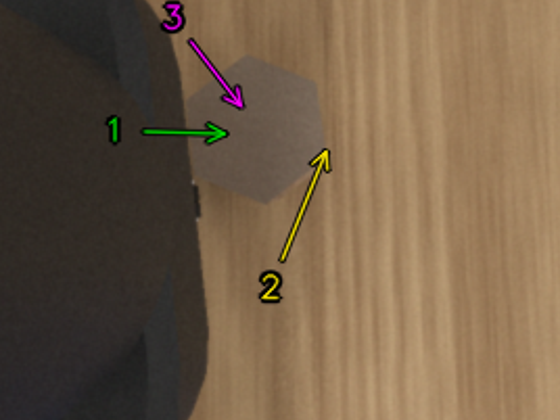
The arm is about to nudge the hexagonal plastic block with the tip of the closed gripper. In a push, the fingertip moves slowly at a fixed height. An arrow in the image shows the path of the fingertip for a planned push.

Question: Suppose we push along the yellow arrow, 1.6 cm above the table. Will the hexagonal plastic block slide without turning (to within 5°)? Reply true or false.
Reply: false
